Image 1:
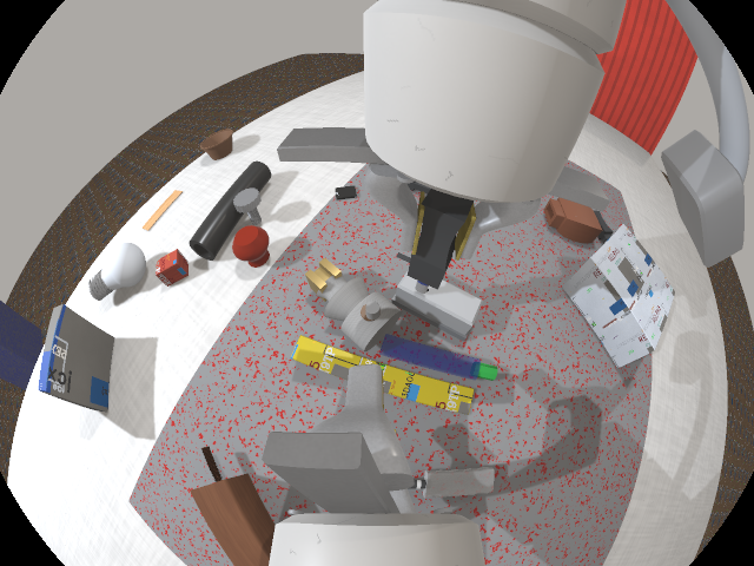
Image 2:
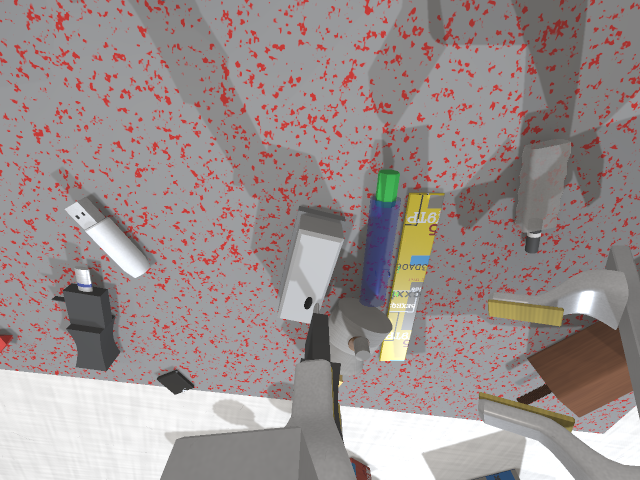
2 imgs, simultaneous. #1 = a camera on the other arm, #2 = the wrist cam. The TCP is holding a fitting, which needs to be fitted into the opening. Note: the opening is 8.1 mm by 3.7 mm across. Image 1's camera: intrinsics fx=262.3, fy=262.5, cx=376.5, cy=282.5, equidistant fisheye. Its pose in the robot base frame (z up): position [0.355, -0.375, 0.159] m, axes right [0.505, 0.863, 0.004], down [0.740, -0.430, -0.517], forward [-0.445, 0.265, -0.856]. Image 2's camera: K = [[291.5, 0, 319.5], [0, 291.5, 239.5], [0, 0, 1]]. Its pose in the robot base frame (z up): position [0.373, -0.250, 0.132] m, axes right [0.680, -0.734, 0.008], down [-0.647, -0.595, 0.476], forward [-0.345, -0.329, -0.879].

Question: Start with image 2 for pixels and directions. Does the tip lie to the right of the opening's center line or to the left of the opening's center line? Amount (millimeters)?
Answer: right, 3.9 mm

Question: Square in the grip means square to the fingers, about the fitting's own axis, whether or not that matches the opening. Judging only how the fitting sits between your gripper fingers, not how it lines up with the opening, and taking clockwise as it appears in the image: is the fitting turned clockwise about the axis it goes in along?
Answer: Yes

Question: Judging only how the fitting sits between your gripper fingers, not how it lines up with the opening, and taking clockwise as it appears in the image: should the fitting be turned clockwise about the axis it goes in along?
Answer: No

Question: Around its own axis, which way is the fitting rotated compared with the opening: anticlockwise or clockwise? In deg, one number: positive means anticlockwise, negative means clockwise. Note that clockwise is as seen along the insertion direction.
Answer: +3

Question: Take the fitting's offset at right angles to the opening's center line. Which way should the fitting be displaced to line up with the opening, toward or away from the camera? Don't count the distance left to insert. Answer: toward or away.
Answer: toward

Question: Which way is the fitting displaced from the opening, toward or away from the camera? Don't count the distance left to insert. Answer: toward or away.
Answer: away

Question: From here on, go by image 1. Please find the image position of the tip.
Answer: [420, 290]

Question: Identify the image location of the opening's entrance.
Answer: [422, 287]

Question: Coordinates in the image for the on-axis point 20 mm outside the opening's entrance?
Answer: [428, 269]

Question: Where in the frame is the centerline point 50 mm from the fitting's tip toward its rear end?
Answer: [438, 235]

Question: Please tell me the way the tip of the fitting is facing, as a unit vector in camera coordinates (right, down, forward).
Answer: [-0.02, 0.51, 0.86]

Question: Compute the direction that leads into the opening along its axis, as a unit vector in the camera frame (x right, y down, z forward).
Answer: [0.00, 0.52, 0.86]

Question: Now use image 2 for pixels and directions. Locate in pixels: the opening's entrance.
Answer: [308, 303]

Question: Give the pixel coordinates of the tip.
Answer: [316, 308]

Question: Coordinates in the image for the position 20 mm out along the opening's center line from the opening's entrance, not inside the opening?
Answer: [307, 334]

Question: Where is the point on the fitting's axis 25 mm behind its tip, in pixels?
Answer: [316, 349]

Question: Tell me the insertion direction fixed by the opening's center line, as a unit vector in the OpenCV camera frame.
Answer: [-0.01, -0.48, 0.88]

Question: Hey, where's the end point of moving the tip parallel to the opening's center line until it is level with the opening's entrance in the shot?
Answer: [316, 304]

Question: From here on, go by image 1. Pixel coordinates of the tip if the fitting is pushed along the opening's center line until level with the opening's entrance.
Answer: [419, 292]

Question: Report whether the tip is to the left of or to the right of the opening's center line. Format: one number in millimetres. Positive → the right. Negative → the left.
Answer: -0.9
